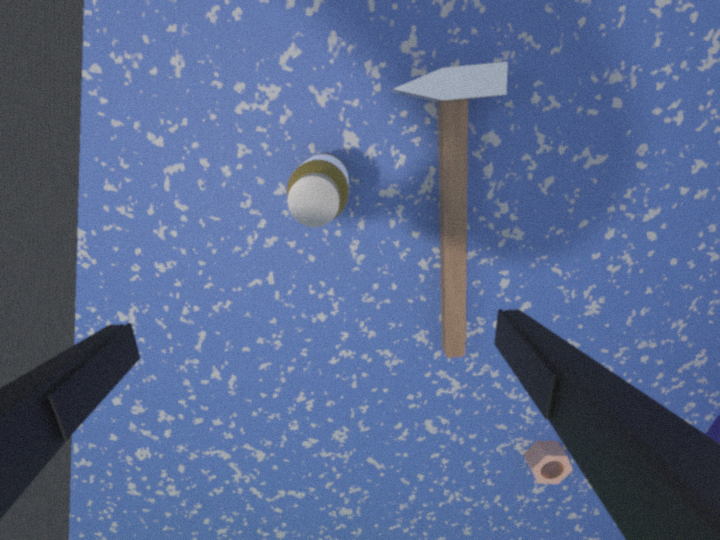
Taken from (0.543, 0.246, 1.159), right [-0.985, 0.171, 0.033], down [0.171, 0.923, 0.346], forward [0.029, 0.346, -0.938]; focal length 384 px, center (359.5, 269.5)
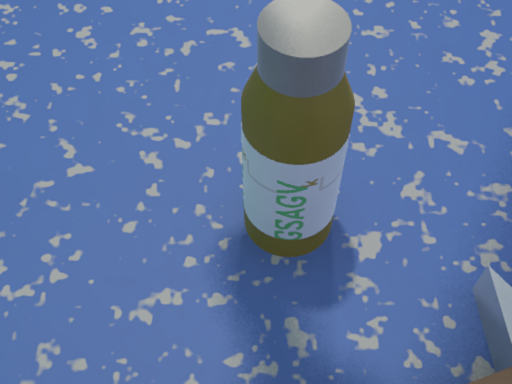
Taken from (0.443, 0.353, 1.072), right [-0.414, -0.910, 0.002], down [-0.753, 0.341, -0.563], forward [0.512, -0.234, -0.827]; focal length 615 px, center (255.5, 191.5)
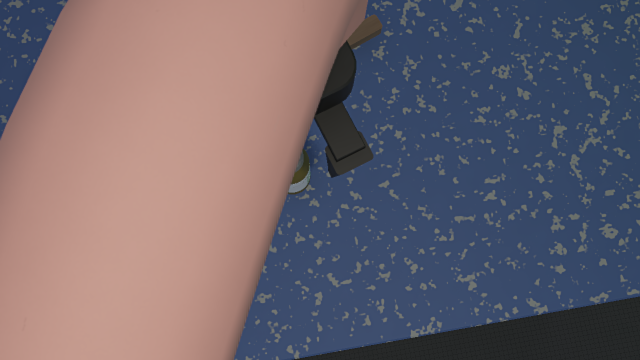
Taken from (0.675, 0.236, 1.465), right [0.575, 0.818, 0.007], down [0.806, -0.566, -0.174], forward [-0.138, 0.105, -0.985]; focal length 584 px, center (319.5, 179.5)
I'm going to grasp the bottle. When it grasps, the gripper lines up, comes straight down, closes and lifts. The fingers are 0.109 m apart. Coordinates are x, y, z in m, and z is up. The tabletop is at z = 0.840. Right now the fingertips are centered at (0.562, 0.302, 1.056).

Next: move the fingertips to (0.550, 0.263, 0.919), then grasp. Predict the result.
A finger catches its edge, and pushes it aside.

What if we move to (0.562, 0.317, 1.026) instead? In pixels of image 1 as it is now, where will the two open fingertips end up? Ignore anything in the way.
(190, 334) and (470, 323)

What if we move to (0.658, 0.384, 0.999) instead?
(70, 450) and (281, 440)

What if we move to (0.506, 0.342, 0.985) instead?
(344, 317) and (557, 309)

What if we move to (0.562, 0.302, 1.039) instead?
(161, 315) and (479, 304)

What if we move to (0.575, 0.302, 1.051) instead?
(103, 340) and (450, 327)

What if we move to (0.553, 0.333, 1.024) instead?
(226, 360) and (493, 349)
